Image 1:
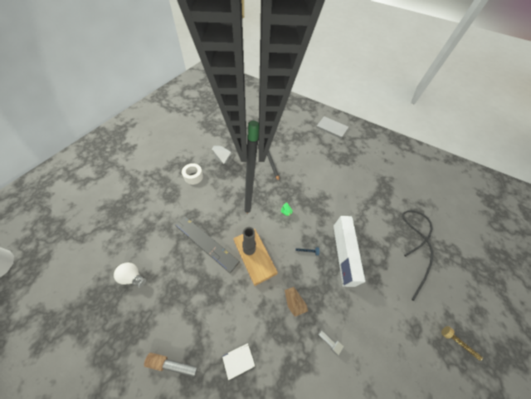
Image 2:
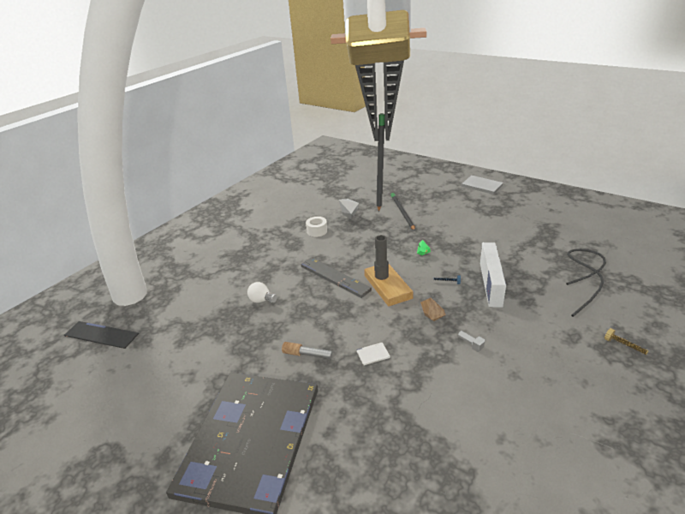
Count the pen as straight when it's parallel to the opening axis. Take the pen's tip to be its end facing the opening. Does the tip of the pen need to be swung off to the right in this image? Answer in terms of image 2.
Yes.

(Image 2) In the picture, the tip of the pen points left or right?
left

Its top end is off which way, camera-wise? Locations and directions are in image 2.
Toward the camera.

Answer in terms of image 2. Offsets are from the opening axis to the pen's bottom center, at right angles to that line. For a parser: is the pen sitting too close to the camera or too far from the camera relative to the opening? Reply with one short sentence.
It is too far from the camera.

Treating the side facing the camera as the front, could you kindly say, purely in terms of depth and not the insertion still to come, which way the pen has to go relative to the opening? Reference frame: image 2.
Toward the front
